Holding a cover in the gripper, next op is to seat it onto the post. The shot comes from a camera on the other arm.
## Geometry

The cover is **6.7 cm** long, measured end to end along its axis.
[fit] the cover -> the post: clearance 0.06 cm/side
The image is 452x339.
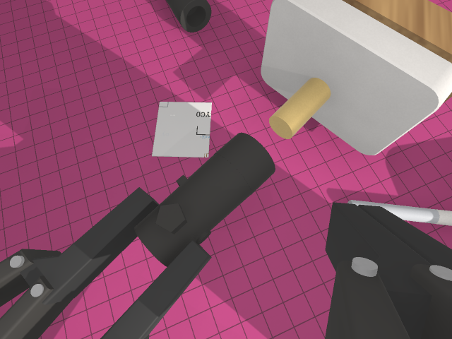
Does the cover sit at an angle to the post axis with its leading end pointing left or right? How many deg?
right, 2.9 degrees

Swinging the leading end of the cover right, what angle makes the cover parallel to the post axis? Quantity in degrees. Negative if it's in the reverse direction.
-2.9
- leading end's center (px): (255, 153)
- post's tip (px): (280, 127)
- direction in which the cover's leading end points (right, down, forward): [0.73, -0.64, 0.24]
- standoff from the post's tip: 20.6 mm
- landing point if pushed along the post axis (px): (281, 127)
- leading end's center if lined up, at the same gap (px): (254, 153)
